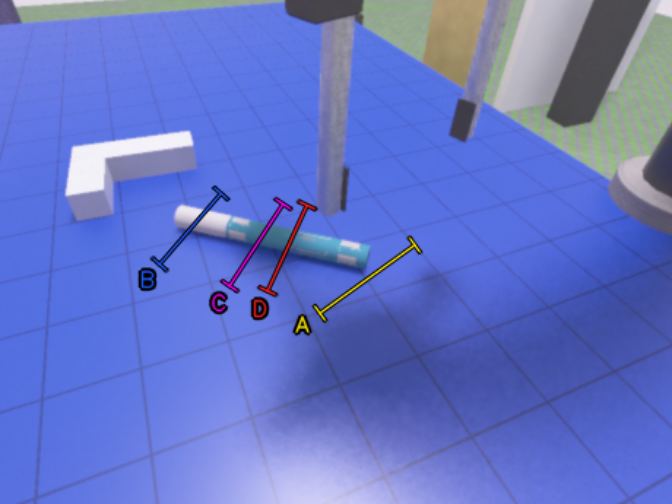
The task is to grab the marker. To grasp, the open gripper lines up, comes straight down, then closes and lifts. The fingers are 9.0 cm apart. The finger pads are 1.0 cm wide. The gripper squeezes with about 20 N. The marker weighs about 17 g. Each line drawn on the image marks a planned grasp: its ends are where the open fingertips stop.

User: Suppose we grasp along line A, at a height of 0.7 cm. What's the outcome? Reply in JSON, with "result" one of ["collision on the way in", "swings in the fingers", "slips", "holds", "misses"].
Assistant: {"result": "misses"}
